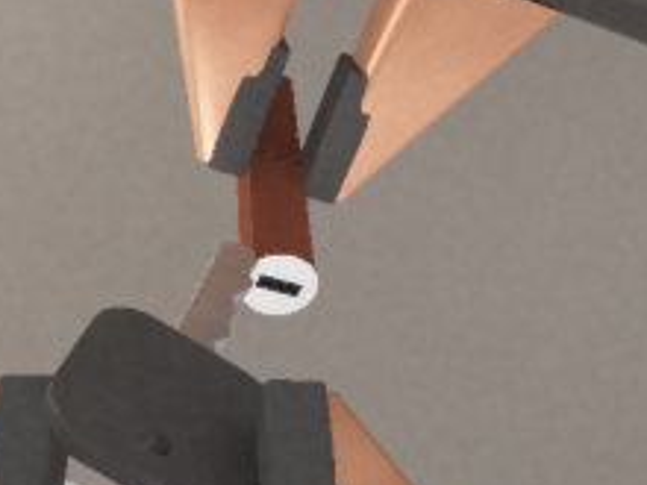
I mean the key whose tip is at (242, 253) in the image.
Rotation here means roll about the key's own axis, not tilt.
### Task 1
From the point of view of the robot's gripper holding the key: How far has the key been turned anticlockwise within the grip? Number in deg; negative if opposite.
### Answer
-27.0
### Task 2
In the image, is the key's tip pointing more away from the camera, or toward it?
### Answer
away
